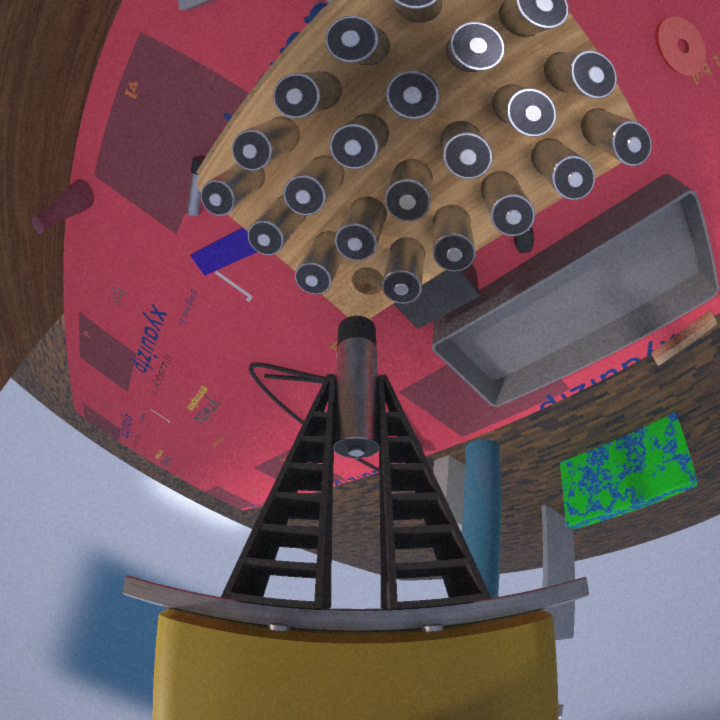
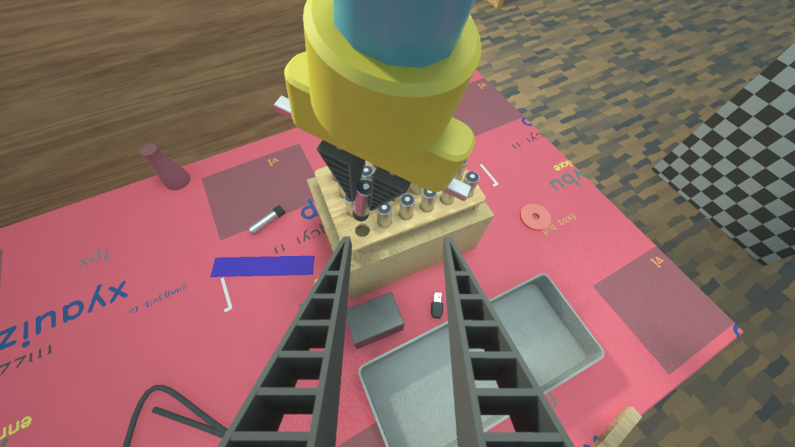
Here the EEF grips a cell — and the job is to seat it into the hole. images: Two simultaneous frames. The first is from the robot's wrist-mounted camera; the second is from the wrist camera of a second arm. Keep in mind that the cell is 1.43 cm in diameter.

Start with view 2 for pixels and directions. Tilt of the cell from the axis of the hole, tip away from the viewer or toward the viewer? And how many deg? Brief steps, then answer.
Tip at (360, 214)
50 mm back along its center line: (365, 187)
If it were straight, that would be at (355, 179)
The difference has a component of 7.9 px toward the viewer
At about 1.09 px/mm, that's 7.9 / 1.09 = 7.2 mm
Its back end leans asin(7.2 / 50) = 8° that way, so its tip points away from the viewer
Final answer: 8° away
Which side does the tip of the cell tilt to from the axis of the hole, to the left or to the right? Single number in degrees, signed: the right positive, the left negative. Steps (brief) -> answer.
Tip at (360, 214)
50 mm back along its center line: (365, 187)
If it were straight, that would be at (355, 179)
The difference has a component of 9.0 px to the right
At about 1.35 px/mm, that's 9.0 / 1.35 = 6.7 mm
Its back end leans asin(6.7 / 50) = 8° that way, so its tip points to the left
Final answer: -8
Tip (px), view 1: (356, 328)
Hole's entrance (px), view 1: (368, 281)
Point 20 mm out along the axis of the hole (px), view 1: (359, 308)
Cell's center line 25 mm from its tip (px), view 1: (356, 381)
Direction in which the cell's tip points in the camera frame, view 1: [0.00, -0.76, 0.65]
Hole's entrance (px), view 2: (362, 230)
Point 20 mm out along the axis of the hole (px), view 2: (360, 219)
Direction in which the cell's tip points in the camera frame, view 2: [-0.18, 0.37, 0.91]
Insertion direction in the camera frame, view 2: [-0.03, 0.49, 0.87]
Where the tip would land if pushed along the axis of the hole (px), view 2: (363, 230)
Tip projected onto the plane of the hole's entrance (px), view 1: (370, 282)
